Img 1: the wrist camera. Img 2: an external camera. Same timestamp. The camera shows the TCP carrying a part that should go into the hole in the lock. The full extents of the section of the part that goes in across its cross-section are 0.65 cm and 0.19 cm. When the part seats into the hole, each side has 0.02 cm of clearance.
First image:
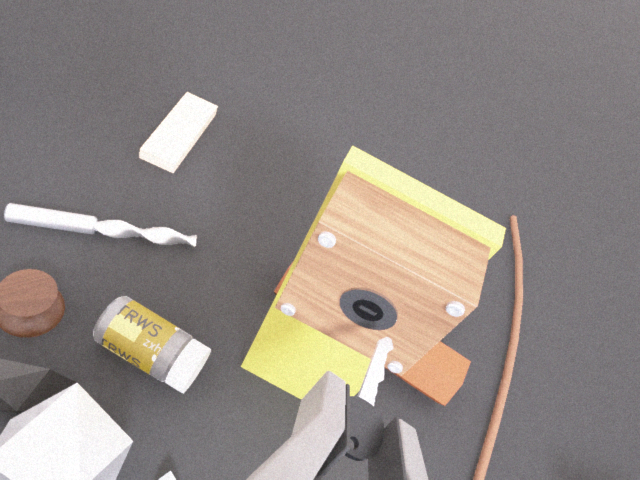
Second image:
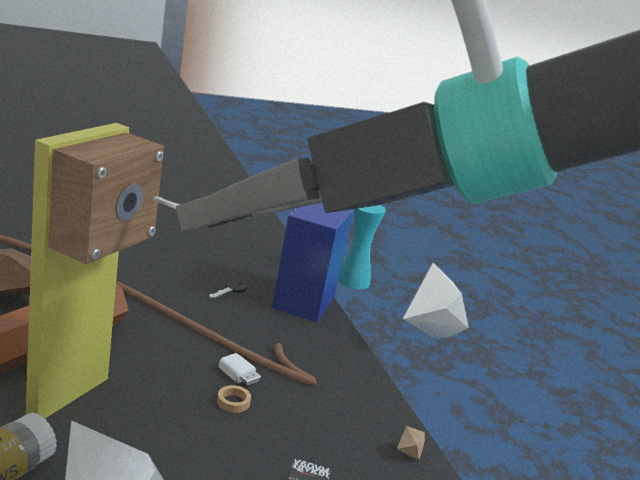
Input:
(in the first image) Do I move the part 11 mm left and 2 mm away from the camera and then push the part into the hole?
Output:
Not yet. Turn the part 11° counterclockwise, as seen from its tail end. Then make that move, and push it straight in.
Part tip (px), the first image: (388, 339)
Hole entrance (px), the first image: (367, 310)
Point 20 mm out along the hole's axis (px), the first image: (351, 351)
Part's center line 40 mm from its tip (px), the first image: (353, 436)
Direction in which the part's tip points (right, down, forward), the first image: [0.36, -0.66, 0.66]
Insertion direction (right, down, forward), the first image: [0.36, -0.67, 0.65]
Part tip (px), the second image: (154, 197)
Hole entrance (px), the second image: (130, 202)
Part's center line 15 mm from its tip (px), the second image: (174, 205)
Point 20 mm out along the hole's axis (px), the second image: (156, 212)
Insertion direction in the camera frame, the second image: [-0.88, -0.33, 0.35]
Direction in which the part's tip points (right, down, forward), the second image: [-0.88, -0.32, 0.36]
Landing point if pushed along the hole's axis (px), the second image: (141, 192)
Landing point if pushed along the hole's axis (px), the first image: (395, 318)
